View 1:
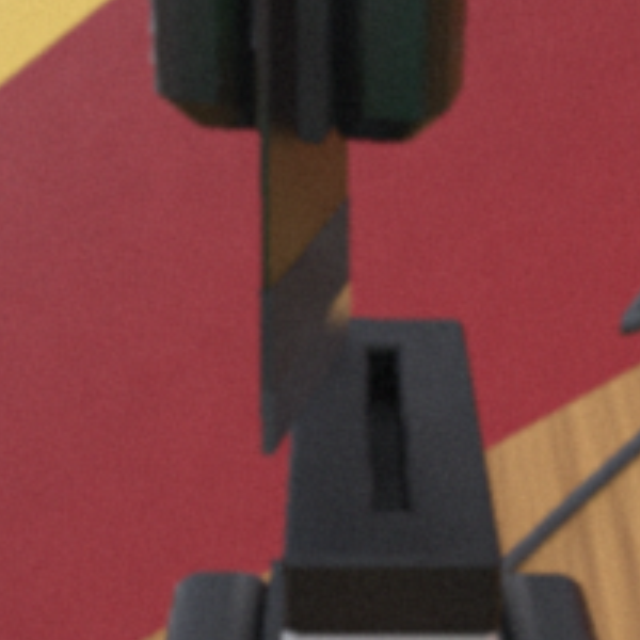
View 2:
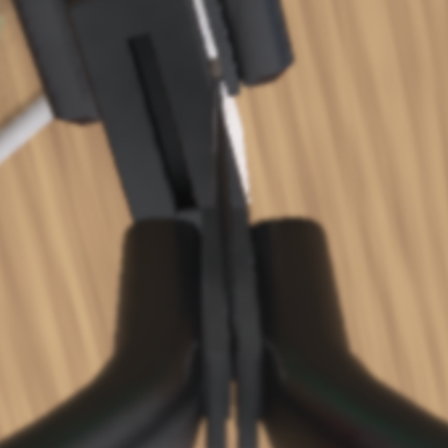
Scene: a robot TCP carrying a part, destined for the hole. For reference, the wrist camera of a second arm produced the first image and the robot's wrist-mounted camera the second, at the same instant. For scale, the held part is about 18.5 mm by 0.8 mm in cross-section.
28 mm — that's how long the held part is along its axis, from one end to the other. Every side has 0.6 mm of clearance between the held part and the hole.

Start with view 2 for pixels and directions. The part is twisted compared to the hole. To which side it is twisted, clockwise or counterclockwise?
Clockwise

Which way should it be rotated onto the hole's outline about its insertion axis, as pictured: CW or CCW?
CCW

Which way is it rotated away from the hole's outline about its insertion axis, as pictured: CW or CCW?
CW

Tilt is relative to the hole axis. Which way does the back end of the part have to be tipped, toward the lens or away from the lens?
Toward the lens

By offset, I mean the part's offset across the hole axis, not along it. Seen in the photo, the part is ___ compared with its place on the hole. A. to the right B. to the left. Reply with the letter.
A

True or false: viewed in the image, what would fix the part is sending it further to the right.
False

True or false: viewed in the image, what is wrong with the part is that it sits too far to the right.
True

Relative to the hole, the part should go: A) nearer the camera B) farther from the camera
A

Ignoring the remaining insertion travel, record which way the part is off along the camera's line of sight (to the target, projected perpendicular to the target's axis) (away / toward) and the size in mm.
Away, 1.0 mm

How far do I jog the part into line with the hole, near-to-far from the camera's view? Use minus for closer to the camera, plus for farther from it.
-1.0 mm
